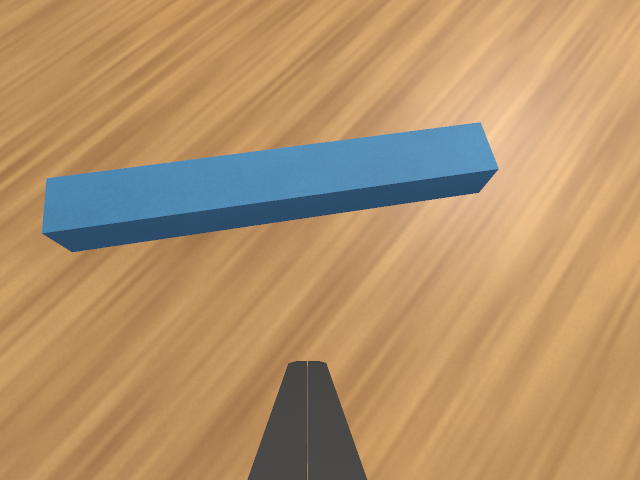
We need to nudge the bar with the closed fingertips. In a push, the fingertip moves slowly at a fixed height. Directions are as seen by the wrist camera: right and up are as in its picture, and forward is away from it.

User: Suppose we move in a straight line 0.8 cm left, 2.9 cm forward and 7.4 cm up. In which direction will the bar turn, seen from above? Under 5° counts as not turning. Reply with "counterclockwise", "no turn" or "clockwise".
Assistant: counterclockwise
